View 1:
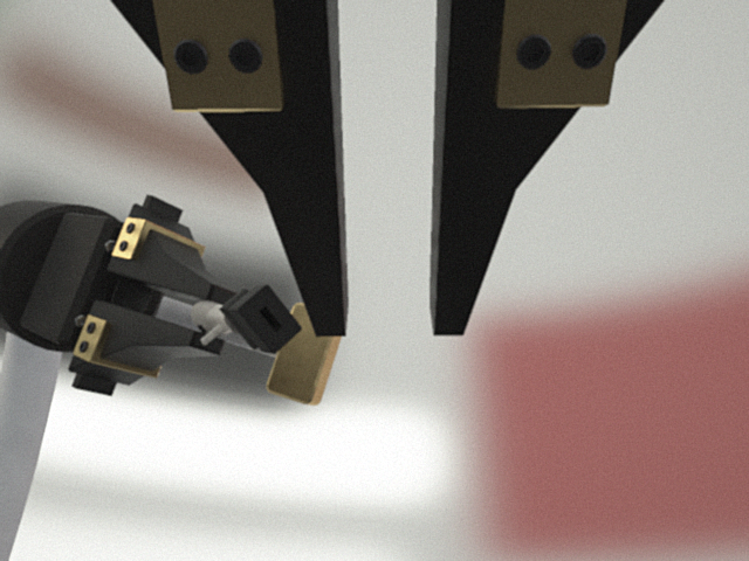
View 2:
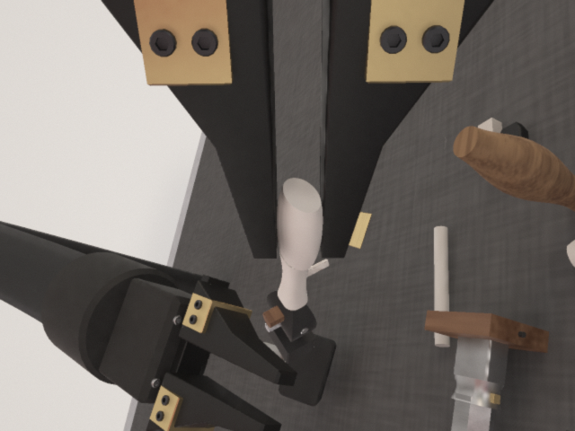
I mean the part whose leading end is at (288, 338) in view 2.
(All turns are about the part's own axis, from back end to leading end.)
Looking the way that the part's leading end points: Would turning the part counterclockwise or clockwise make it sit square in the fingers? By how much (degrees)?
clockwise, 31°
